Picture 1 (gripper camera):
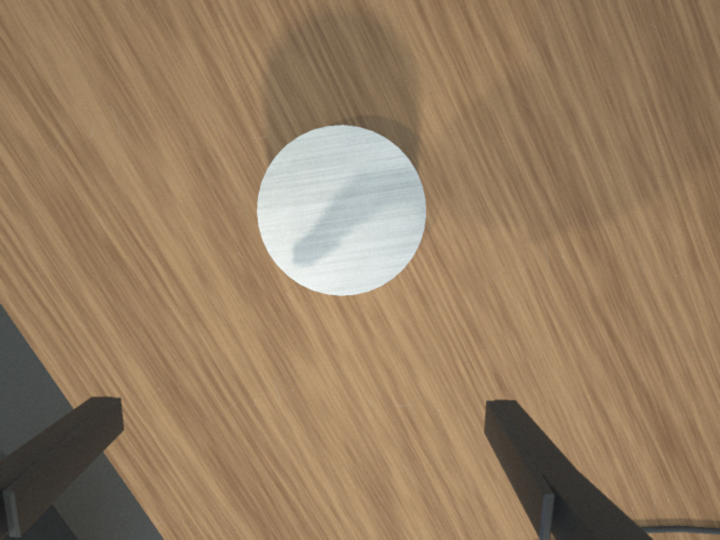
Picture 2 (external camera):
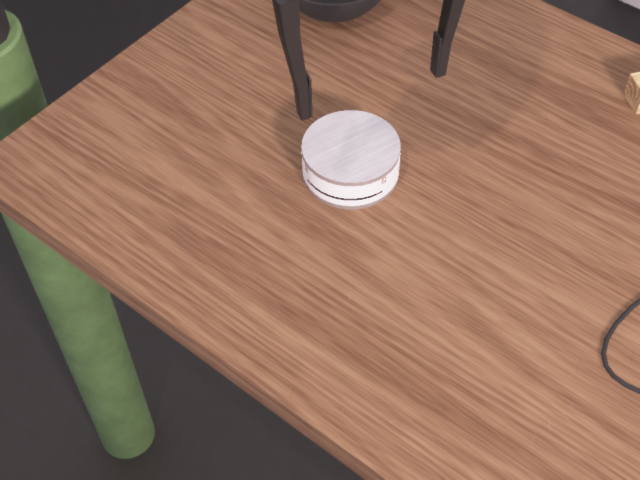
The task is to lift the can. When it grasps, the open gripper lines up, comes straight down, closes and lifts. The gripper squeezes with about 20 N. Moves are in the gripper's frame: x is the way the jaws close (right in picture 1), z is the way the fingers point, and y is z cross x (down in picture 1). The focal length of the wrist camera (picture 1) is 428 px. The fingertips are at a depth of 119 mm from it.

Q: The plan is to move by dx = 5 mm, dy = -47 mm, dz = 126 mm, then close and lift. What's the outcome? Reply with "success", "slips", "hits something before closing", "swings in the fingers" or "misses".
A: success
